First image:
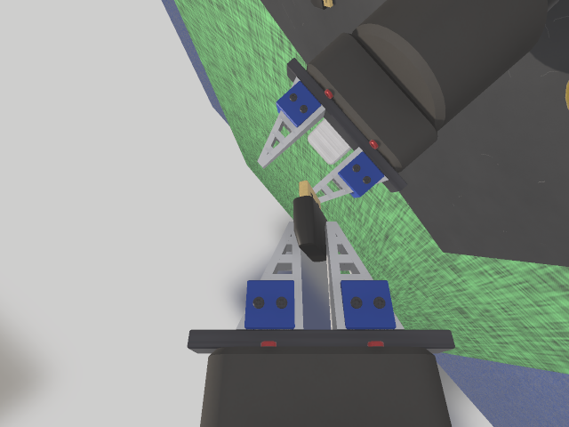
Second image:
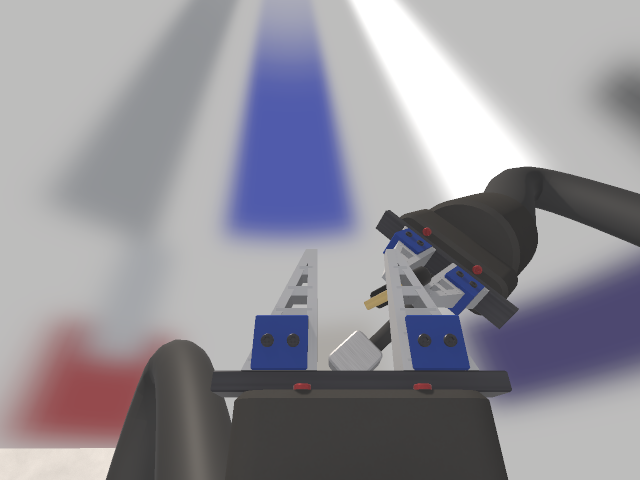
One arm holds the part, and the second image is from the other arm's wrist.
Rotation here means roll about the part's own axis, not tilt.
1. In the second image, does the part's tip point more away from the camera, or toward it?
toward

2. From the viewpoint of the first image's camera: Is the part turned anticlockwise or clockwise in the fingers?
anticlockwise
